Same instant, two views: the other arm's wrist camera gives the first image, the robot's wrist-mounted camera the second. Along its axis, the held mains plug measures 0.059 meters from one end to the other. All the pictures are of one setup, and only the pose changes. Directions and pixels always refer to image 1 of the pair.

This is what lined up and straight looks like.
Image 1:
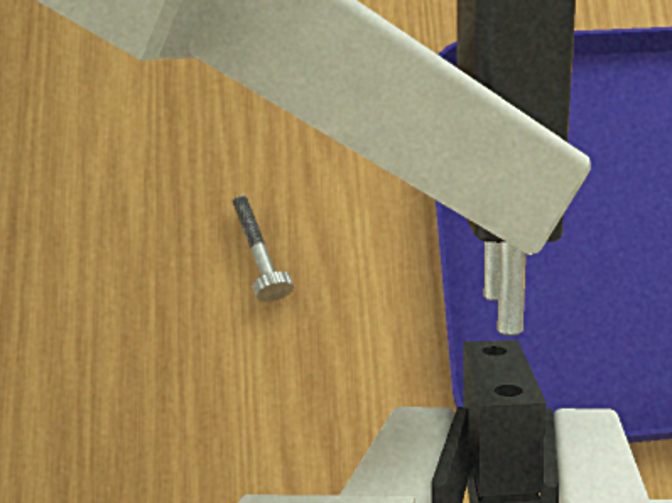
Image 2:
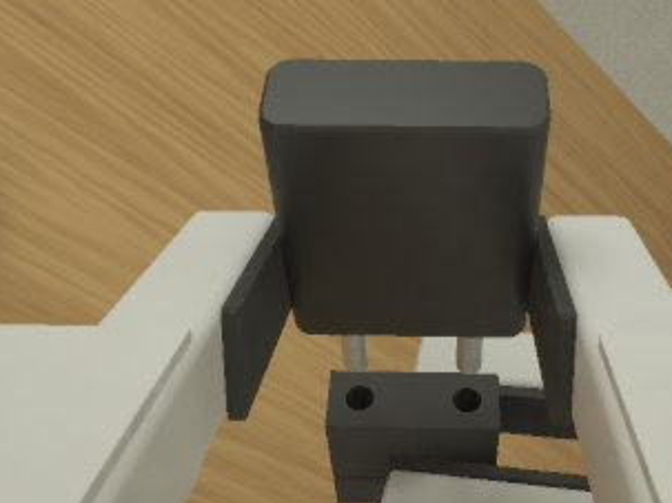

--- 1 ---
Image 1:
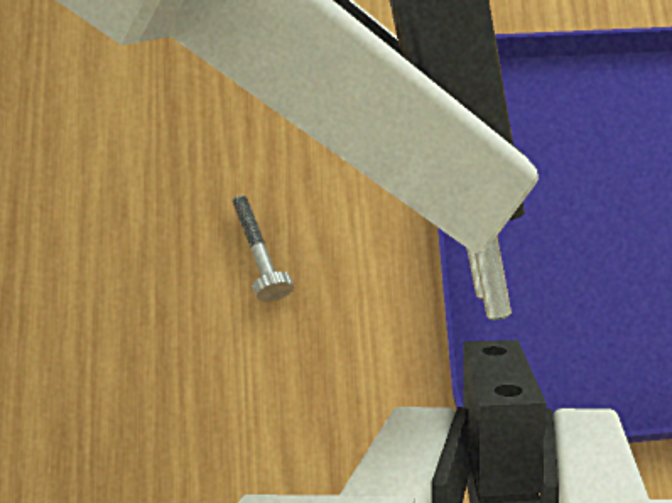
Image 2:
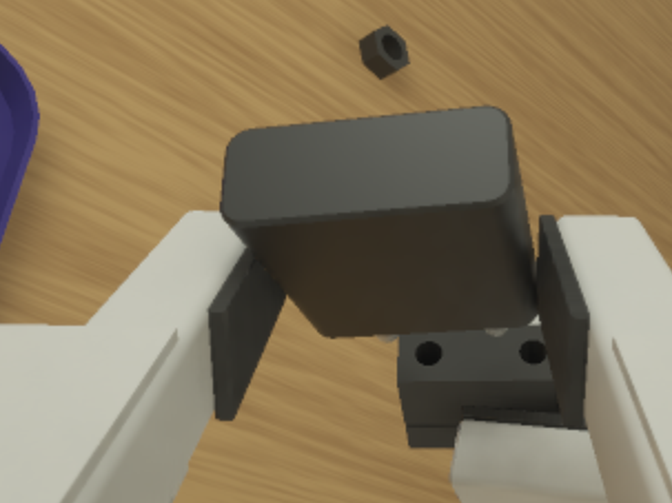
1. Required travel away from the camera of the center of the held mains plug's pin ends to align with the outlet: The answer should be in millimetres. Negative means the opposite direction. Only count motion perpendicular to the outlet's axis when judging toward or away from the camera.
-6
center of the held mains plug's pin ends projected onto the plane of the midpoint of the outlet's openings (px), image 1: (492, 356)
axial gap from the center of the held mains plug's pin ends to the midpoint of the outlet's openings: 10 mm

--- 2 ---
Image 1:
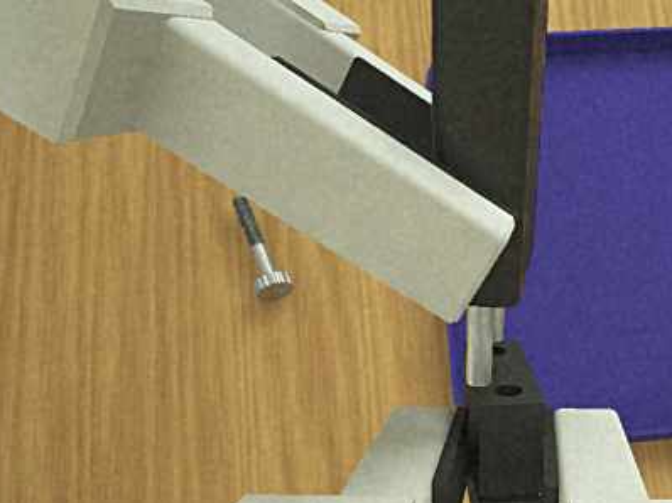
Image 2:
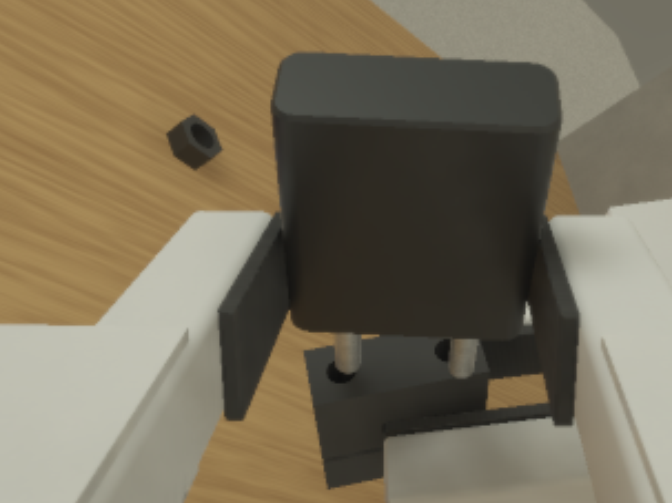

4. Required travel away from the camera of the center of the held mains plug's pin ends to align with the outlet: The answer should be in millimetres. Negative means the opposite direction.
1
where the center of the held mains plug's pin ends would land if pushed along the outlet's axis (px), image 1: (485, 372)
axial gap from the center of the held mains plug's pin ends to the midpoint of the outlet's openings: 2 mm
